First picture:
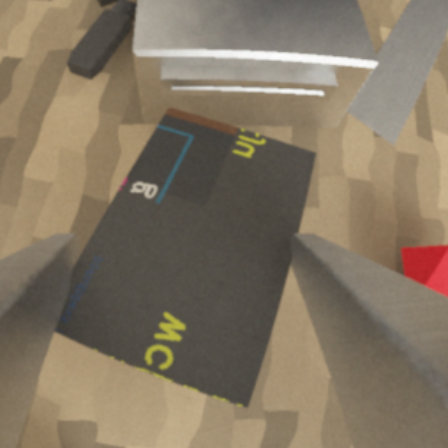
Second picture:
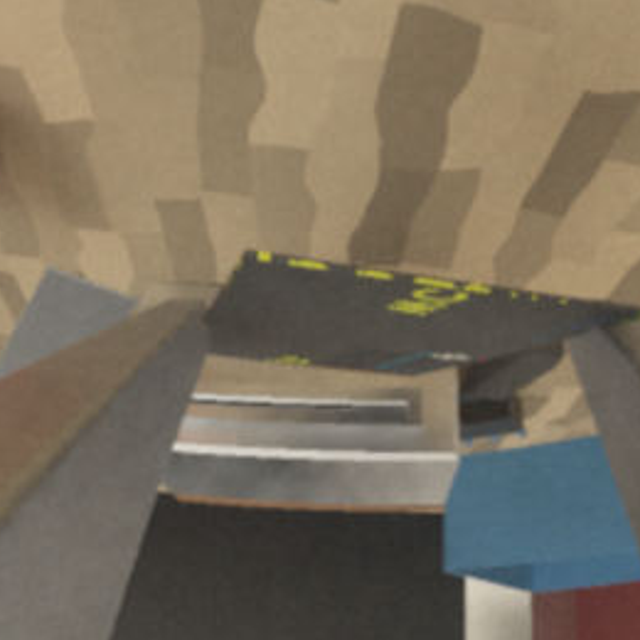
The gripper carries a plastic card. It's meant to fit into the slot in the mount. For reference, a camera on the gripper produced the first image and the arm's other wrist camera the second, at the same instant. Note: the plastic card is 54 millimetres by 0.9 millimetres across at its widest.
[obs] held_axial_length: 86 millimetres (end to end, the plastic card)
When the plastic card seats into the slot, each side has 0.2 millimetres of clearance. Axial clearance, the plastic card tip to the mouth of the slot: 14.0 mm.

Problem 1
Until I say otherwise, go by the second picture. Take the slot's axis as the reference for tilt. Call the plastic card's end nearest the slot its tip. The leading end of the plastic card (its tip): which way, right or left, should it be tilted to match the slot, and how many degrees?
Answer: Right, 14°

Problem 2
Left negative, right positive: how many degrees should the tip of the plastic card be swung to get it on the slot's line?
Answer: 14°

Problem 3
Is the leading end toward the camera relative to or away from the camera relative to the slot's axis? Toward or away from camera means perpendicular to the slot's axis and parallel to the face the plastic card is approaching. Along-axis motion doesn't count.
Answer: Away

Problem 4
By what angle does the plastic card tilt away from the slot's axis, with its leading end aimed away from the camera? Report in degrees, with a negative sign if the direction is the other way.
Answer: +23

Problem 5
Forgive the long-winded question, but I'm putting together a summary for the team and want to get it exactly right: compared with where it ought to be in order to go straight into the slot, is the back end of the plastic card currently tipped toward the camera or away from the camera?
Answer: Toward

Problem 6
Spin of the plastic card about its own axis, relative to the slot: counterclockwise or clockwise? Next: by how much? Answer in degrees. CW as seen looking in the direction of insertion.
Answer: 1° counterclockwise
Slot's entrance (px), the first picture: (250, 88)
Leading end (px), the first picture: (241, 129)
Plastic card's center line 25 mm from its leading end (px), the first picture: (220, 181)
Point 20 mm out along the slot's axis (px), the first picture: (255, 138)
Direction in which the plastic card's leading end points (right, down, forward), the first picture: [0.35, -0.75, 0.57]
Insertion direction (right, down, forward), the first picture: [0.00, -0.94, 0.34]
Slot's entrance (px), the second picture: (293, 403)
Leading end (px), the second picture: (301, 364)
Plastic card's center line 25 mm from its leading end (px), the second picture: (332, 351)
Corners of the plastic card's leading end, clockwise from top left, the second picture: (190, 348), (406, 373), (406, 376), (189, 352)
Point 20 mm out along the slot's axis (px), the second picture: (281, 371)
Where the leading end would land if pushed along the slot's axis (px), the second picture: (308, 387)
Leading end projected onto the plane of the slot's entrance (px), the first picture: (239, 95)

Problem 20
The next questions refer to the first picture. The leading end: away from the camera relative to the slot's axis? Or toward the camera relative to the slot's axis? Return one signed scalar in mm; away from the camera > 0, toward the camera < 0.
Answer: +4

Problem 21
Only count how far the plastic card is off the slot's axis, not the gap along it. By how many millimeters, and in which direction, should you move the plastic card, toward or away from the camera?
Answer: 4 mm toward the camera

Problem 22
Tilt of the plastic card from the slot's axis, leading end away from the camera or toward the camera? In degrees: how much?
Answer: 21° away

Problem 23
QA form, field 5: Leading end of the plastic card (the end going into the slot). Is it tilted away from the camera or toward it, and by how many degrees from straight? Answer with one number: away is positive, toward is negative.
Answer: 21°
